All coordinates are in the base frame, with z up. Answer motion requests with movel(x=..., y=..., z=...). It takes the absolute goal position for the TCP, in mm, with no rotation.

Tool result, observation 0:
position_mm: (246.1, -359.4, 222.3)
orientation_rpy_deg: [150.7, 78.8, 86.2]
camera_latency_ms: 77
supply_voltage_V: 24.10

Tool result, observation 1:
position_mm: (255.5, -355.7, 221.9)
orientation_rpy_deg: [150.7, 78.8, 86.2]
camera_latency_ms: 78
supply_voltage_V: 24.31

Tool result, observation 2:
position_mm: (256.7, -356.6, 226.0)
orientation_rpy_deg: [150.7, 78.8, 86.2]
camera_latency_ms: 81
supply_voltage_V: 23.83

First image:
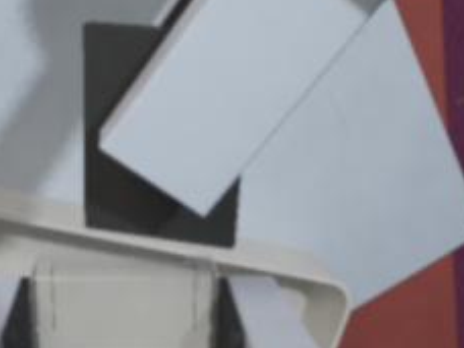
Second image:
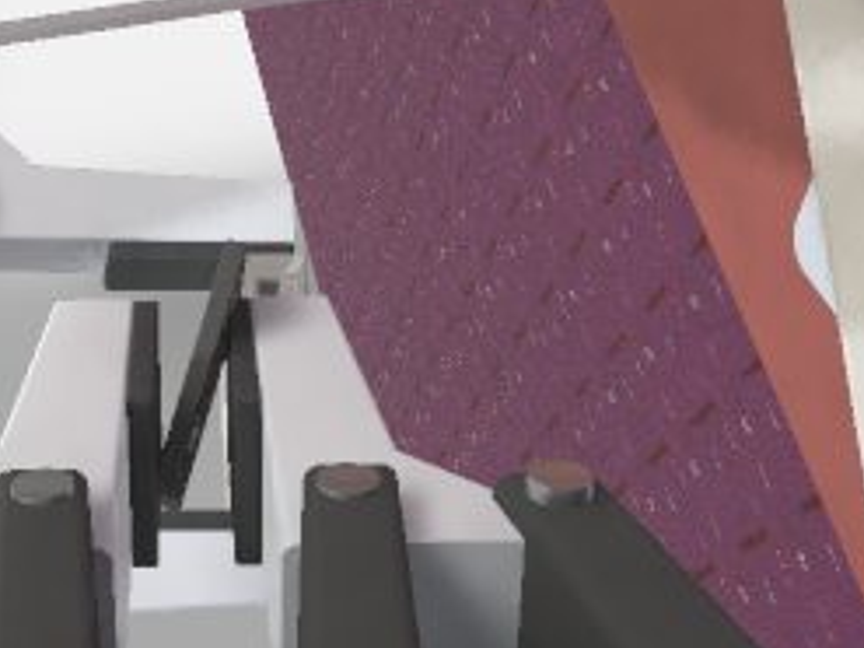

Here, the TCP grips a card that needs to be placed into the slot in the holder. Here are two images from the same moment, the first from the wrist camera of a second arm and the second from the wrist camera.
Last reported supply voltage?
23.83 V

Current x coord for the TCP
256.7

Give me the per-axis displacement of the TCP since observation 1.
(1.2, -0.9, 4.1)
